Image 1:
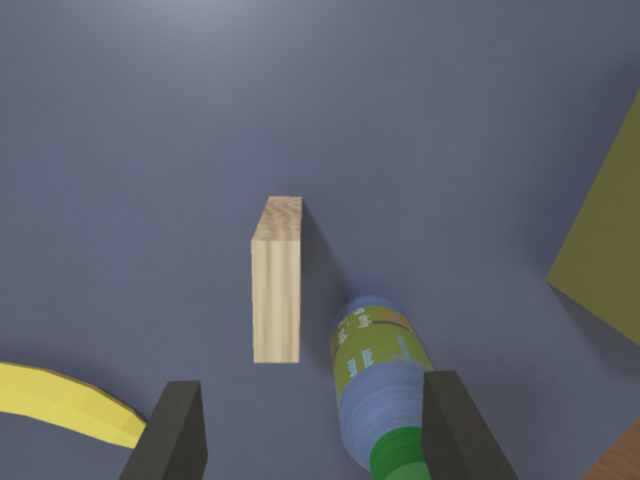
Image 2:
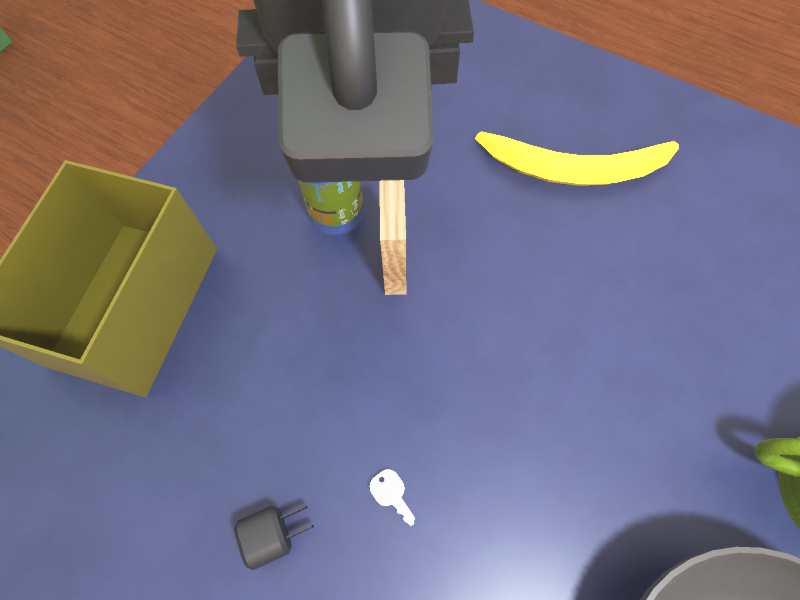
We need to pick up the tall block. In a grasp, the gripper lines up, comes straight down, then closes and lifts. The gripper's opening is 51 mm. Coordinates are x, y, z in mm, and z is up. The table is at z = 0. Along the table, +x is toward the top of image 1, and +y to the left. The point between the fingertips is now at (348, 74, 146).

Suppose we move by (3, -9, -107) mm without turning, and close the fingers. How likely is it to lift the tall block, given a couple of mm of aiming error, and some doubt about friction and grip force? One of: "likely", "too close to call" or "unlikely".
unlikely
